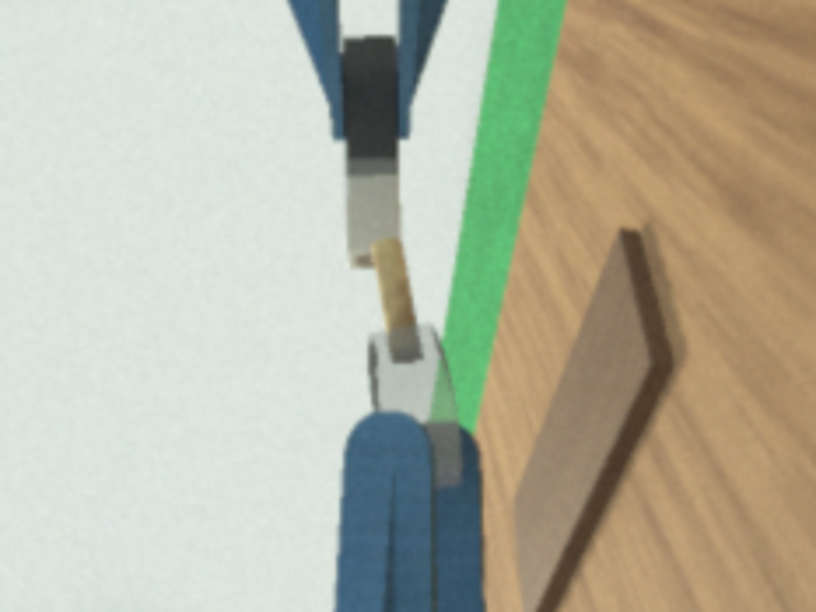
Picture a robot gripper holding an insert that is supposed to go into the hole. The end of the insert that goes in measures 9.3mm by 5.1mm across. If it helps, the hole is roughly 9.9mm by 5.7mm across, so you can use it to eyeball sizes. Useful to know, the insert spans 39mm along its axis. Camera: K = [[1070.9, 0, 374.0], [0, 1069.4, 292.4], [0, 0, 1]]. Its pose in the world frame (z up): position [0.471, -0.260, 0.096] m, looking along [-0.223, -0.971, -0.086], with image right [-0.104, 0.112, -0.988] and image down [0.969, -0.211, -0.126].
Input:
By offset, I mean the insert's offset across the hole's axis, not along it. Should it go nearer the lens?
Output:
No
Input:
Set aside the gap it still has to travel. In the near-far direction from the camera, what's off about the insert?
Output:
It's too near the camera.
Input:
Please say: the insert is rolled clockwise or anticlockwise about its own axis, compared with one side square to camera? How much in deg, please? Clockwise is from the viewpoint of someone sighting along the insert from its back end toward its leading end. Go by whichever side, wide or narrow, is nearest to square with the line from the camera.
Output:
Can't tell exactly from this view: probably between 12° clockwise and 18° anticlockwise. I'd look again from closer, or from another side.
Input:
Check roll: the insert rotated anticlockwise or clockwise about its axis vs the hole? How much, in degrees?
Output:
Hard to tell from this view: probably between 6° clockwise and 23° anticlockwise. I'd look again from closer, or from another side.
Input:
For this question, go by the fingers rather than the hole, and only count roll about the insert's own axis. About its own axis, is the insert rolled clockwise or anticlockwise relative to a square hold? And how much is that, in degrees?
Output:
Hard to tell from this view: probably between 30° clockwise and 0°. A closer look or another angle would help.
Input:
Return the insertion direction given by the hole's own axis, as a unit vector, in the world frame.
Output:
[-0.99, 0.00, 0.13]
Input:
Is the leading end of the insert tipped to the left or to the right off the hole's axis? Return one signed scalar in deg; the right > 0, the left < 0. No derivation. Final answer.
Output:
-8
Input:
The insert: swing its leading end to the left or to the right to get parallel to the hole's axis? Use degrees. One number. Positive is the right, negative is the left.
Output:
8
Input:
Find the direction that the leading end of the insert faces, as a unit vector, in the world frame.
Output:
[-0.96, -0.12, 0.25]
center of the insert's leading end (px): [387, 247]
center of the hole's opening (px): [373, 260]
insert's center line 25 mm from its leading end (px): [413, 394]
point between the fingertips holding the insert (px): [416, 416]
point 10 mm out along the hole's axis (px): [375, 315]
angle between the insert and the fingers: 13°
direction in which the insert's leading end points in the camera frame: [-0.16, -0.94, 0.31]
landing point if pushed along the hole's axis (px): [387, 236]
